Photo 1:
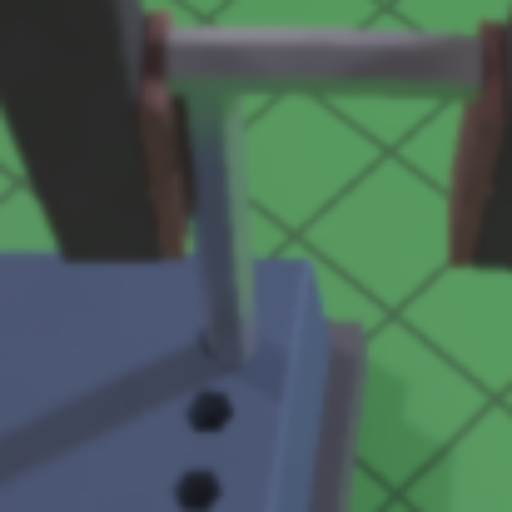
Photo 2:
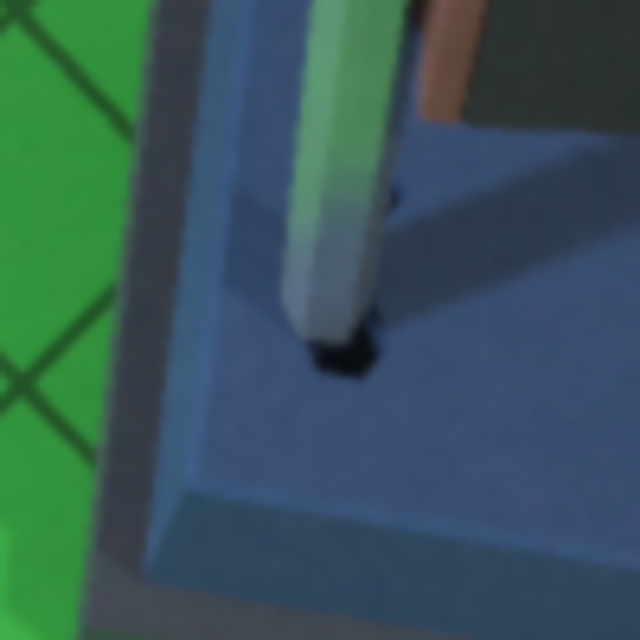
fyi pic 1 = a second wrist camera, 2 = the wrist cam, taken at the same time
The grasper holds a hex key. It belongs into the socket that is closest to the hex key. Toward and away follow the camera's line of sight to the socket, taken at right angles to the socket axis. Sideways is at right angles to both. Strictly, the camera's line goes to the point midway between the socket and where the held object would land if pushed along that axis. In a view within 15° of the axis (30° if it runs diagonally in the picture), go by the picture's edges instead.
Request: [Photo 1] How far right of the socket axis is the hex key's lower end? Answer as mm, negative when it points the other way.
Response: 0.7
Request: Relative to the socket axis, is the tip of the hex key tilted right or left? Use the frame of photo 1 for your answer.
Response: Left
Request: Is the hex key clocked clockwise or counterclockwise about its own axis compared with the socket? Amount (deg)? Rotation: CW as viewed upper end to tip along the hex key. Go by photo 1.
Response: 6° counterclockwise
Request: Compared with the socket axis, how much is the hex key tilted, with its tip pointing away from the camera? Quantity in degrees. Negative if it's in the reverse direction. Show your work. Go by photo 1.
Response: If it were straight, the hex key would be seen about 27° from end-on
It's seen about 23° from end-on
Its upper end leans 27 - 23 = 4° closer to the camera, so its tip points farther from the camera
Final answer: 4
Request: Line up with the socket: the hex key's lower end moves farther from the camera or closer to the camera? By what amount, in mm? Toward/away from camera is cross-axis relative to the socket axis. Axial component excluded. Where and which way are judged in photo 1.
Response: 2.1 mm farther
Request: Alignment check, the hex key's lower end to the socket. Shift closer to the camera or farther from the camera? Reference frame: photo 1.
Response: Farther
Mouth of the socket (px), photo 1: [221, 335]
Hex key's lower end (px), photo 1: [232, 346]
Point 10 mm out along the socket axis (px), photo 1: [207, 297]
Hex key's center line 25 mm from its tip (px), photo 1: [223, 254]
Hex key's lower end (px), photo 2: [325, 303]
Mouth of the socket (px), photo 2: [344, 335]
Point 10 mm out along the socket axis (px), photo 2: [375, 279]
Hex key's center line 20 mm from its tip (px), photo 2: [346, 159]
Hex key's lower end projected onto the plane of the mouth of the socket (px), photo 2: [323, 306]
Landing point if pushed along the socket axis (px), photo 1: [233, 348]
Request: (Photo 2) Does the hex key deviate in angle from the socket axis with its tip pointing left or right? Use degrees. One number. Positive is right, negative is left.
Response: 7
